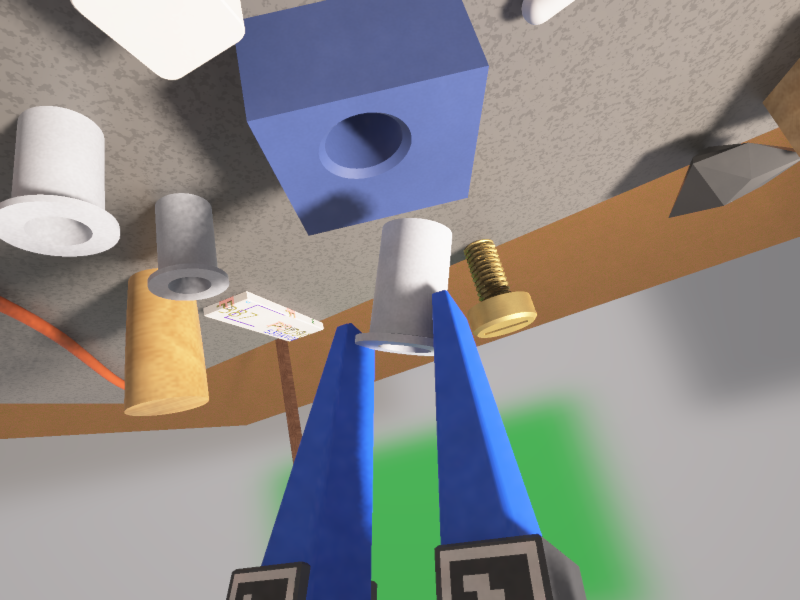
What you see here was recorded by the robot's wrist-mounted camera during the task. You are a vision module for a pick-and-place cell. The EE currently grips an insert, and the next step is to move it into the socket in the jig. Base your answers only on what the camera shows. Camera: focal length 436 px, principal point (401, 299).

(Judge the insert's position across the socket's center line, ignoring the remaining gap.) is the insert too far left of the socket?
no

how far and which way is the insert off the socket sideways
7.5 mm right

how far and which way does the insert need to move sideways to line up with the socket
7.5 mm left

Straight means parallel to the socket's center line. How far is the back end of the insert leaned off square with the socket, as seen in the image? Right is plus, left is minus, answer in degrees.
-21°

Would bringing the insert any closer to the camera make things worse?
No

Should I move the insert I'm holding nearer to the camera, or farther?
I should move it nearer.

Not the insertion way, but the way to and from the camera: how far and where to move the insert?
17.0 mm closer to the camera

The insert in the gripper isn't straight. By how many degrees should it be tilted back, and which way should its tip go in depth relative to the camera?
5°, tip away from the camera
